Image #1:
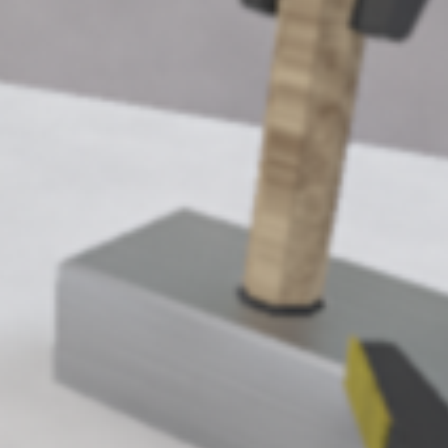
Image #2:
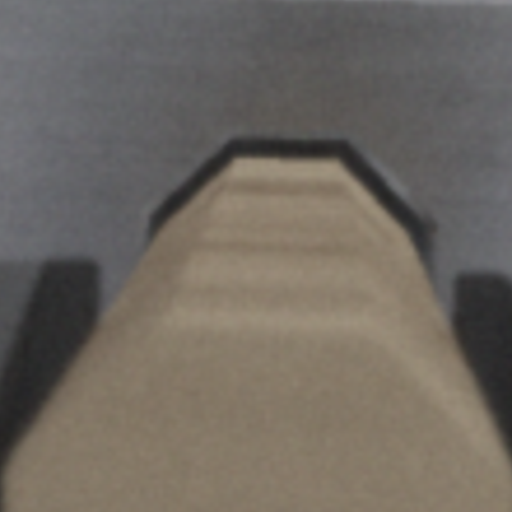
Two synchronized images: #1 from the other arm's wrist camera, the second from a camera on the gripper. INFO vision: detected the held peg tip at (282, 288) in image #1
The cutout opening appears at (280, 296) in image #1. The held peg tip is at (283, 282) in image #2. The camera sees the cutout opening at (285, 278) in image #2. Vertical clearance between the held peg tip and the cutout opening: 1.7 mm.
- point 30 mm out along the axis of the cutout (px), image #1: (301, 152)
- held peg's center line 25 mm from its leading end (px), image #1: (300, 169)
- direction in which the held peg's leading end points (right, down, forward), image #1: [-0.05, 0.87, 0.49]
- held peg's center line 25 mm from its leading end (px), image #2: (279, 327)
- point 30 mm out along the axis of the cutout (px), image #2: (285, 333)
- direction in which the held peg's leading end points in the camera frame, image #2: [0.04, -0.05, 1.00]
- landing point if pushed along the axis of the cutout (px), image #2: (283, 279)
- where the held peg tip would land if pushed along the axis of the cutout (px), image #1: (281, 296)
